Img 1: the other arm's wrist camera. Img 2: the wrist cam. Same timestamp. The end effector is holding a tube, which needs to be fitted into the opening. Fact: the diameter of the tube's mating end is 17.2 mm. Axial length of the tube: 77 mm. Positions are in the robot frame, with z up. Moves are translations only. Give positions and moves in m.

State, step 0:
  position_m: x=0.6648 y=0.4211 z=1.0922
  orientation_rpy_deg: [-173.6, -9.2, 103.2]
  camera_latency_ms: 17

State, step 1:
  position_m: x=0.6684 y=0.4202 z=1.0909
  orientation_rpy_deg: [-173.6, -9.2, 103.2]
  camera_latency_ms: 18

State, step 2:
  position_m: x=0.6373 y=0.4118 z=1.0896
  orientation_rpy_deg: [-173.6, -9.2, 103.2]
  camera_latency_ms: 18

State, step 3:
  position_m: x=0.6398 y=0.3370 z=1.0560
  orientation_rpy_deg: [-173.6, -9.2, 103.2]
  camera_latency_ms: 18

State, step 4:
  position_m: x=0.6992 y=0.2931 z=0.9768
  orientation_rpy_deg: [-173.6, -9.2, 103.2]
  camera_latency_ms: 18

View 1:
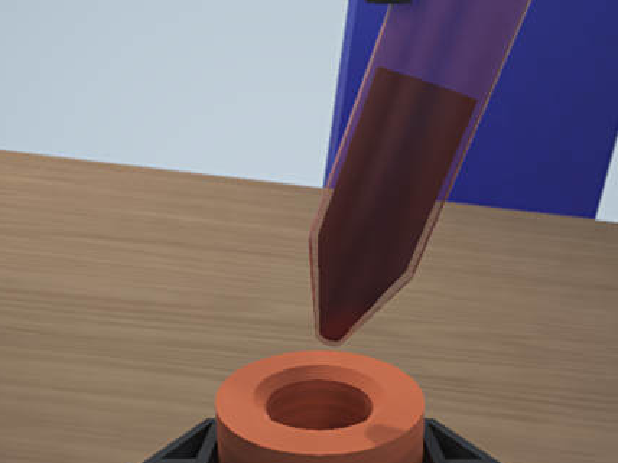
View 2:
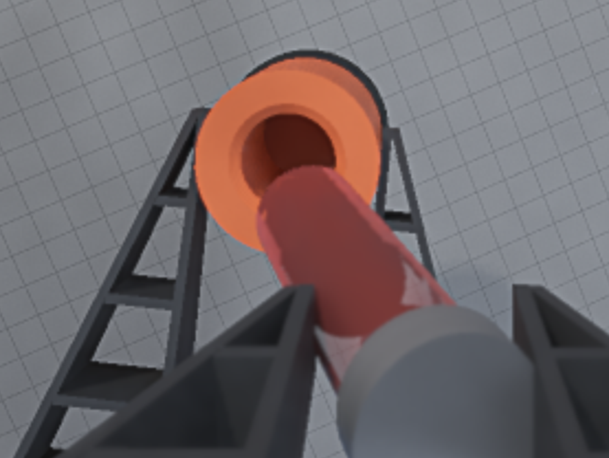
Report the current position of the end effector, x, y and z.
x=0.6992 y=0.2931 z=0.9768
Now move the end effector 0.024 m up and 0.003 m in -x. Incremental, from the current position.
x=-0.0030 y=0.0000 z=0.0240
